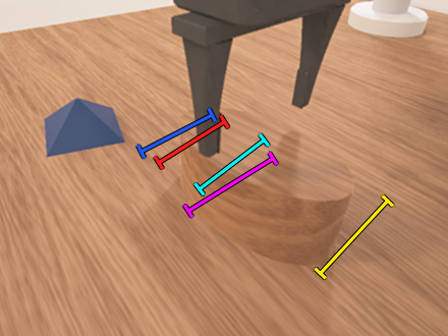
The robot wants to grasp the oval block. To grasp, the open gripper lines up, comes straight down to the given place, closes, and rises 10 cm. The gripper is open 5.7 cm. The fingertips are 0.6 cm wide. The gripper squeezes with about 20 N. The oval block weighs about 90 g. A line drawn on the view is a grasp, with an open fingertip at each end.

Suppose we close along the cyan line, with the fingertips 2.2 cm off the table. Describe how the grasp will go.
It's held firmly, and lifts cleanly.
